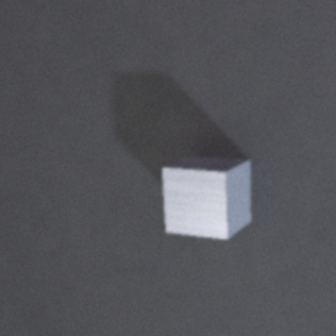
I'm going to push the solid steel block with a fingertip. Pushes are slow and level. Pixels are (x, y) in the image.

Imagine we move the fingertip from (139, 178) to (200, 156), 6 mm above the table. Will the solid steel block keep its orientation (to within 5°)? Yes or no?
No
